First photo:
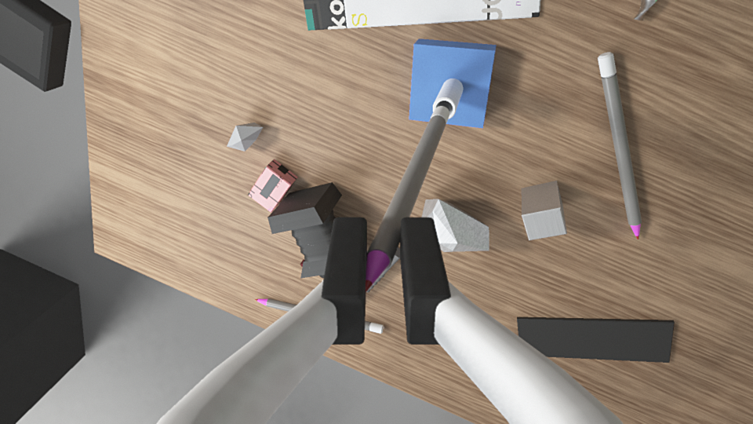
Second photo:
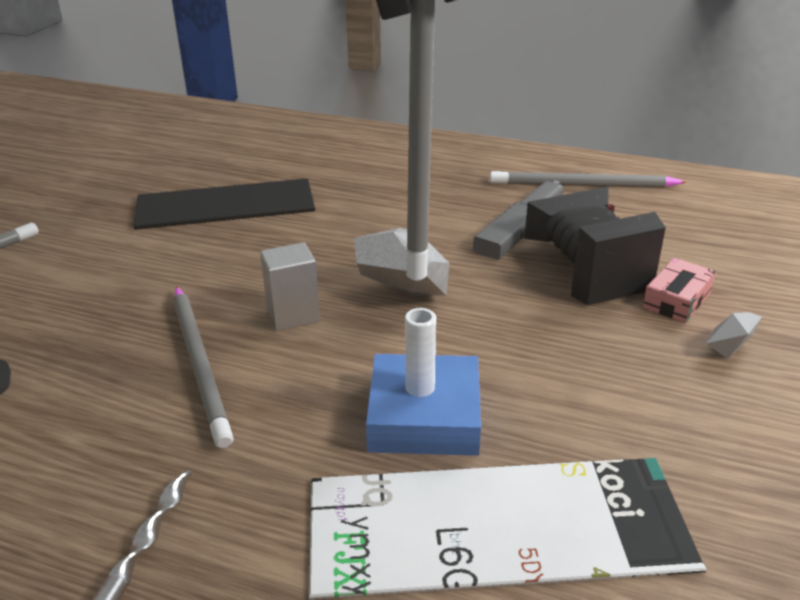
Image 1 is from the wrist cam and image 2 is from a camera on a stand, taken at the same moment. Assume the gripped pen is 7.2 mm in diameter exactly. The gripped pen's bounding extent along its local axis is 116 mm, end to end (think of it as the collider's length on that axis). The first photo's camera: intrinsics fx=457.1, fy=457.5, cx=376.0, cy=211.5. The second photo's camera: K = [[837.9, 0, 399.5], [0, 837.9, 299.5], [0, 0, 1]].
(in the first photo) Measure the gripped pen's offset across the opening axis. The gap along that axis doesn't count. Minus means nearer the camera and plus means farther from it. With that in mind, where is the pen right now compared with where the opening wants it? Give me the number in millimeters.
-5.5 mm
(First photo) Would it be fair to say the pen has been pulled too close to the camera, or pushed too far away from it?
pulled
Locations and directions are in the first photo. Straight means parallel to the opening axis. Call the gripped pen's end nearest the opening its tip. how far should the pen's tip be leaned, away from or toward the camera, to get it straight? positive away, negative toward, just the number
+3°
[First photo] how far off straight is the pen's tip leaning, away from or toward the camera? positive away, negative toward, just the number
-3°
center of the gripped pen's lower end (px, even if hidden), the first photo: (441, 112)
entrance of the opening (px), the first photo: (444, 108)
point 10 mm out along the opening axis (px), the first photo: (441, 115)
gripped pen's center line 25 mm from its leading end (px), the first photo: (431, 136)
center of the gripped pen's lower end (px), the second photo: (416, 276)
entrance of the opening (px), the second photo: (420, 316)
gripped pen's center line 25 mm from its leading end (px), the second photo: (418, 212)
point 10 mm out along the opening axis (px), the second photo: (420, 294)
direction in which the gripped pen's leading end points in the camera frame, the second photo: [-0.01, 0.85, 0.53]
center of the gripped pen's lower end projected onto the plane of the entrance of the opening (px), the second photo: (416, 324)
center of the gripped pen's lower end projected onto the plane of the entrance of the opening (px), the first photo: (448, 98)
